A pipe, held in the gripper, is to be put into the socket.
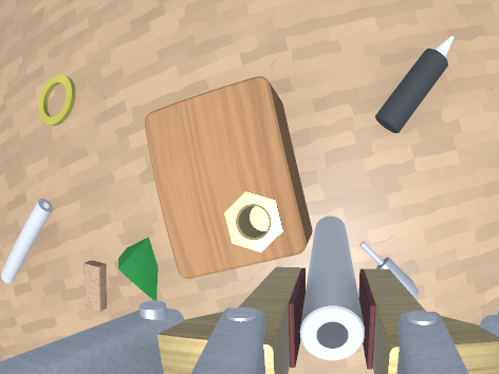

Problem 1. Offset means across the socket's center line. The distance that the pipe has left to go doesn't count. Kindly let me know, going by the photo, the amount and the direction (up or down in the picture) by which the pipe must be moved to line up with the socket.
Up, 3.8 mm
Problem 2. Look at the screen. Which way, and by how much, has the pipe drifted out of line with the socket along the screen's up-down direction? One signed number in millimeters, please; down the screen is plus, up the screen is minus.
+3.8 mm
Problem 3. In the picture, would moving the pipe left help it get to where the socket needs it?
Yes
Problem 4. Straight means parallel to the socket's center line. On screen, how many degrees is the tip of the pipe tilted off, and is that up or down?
7°, up
